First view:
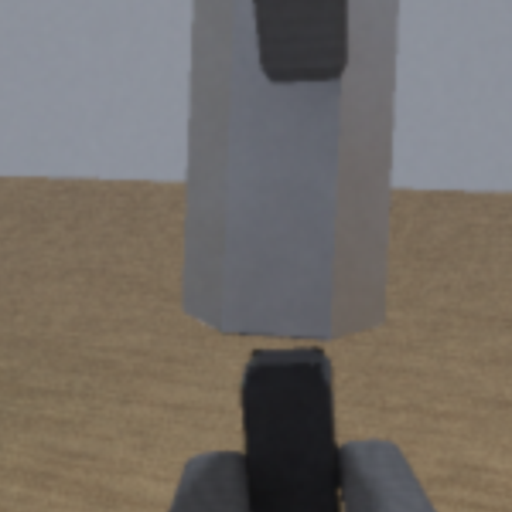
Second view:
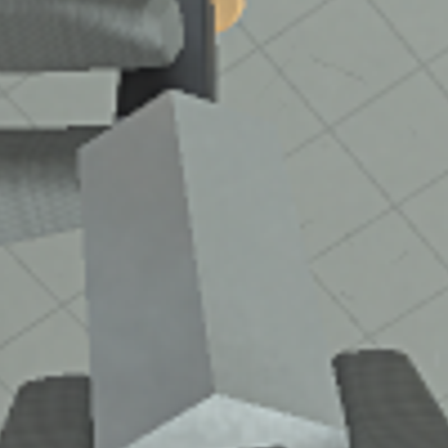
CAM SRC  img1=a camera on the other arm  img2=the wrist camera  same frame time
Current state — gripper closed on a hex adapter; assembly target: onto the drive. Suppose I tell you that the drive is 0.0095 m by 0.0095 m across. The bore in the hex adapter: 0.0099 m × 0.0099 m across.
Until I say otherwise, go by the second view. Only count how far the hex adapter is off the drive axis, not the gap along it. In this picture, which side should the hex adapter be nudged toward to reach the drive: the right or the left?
It should be nudged toward the left.
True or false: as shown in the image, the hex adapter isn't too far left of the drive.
True
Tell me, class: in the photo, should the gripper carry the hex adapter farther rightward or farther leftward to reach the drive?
It should carry it farther leftward.
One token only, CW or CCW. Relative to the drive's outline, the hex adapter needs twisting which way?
CCW
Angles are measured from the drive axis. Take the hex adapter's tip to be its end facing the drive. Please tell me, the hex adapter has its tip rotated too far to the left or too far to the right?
Too far to the left.
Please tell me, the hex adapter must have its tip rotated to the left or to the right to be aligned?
To the right.
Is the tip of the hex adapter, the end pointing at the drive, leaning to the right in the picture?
No
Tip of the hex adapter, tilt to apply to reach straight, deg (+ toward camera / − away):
-5°
